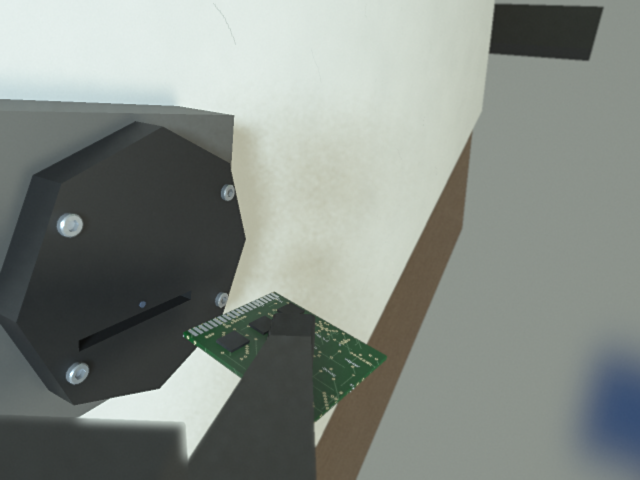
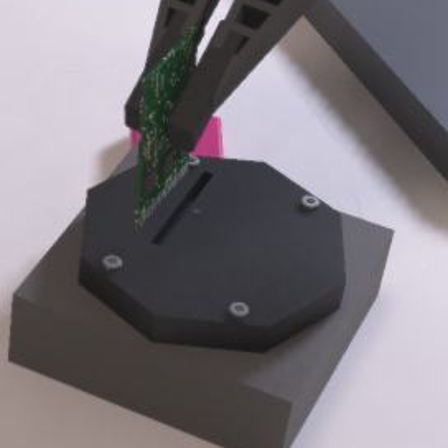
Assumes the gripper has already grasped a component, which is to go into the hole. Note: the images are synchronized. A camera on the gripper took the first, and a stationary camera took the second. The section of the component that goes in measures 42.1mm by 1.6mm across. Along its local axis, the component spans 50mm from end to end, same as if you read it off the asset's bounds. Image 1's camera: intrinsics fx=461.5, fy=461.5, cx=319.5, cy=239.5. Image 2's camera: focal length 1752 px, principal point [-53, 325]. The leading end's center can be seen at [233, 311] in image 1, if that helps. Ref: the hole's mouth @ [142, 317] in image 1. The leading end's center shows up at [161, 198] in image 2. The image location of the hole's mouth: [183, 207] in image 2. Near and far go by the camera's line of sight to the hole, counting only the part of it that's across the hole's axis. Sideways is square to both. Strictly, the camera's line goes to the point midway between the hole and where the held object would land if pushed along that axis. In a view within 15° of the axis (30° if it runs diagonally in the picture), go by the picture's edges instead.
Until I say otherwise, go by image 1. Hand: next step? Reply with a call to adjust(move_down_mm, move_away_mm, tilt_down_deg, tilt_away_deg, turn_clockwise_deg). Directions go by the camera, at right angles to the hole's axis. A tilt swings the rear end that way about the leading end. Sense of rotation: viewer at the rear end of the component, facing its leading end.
adjust(12.7, -18.0, -9, 2, 2)
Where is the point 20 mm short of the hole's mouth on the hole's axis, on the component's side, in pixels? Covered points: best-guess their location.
[190, 338]
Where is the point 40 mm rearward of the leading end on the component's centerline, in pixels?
[326, 370]
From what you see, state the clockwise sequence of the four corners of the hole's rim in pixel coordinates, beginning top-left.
[78, 340], [191, 290], [191, 299], [78, 351]
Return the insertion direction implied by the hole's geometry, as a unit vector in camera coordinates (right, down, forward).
[-0.88, -0.24, 0.41]
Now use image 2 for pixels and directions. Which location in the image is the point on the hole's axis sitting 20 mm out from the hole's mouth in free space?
[190, 158]
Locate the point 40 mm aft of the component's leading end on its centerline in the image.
[169, 81]
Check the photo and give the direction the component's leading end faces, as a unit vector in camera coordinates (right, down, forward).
[0.01, 0.84, 0.54]
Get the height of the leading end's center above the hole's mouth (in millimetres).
18.8 mm
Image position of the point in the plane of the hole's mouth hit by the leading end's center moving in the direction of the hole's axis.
[155, 244]
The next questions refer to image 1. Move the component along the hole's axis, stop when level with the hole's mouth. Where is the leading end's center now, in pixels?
[191, 295]
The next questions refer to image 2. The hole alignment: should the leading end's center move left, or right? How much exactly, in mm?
Right, 7.2 mm
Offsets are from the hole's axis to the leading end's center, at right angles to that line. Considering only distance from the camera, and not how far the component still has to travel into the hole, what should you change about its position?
Move it farther from the camera
